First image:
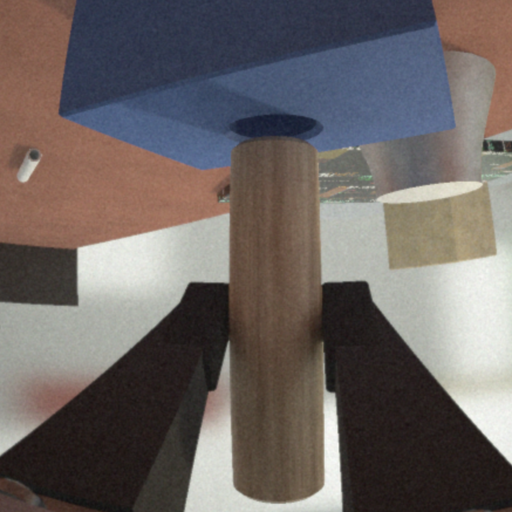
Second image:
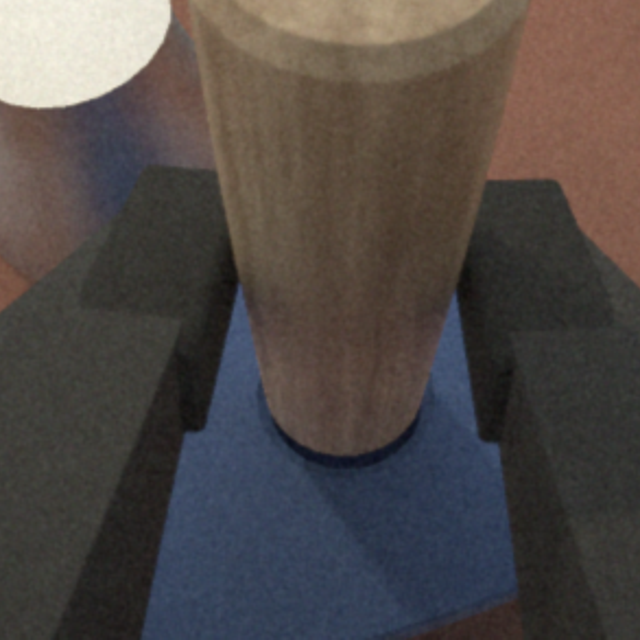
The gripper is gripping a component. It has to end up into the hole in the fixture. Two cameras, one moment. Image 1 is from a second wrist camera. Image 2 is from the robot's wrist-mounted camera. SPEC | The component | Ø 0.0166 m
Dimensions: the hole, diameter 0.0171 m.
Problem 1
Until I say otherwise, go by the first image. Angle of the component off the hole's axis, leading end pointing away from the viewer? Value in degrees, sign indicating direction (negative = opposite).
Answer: +1
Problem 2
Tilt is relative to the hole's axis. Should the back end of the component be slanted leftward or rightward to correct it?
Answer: It should be slanted rightward.
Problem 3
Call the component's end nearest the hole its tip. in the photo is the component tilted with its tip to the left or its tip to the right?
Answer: right
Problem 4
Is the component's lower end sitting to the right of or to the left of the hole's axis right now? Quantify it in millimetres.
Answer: right, 0.1 mm
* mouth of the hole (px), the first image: x=273, y=131
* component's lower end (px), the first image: x=274, y=148
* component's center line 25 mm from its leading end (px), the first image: x=275, y=280
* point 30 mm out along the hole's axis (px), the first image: x=281, y=288
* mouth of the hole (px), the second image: x=345, y=395
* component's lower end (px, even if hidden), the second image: x=343, y=385
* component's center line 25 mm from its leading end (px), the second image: x=347, y=295
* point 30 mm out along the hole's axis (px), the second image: x=334, y=280
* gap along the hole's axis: 3.3 mm
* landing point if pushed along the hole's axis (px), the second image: x=344, y=395
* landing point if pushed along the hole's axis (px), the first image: x=273, y=131
